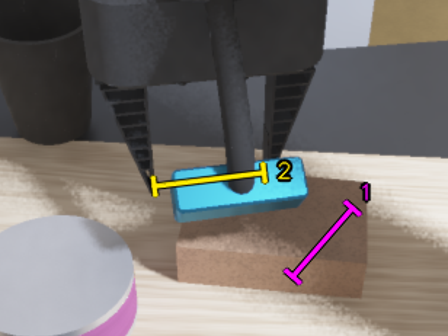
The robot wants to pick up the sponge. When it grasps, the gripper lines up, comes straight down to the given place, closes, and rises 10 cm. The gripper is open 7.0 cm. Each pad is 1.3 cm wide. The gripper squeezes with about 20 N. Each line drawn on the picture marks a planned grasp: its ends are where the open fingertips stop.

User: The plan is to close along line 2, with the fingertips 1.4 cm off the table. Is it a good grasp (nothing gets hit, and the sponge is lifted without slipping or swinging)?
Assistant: No
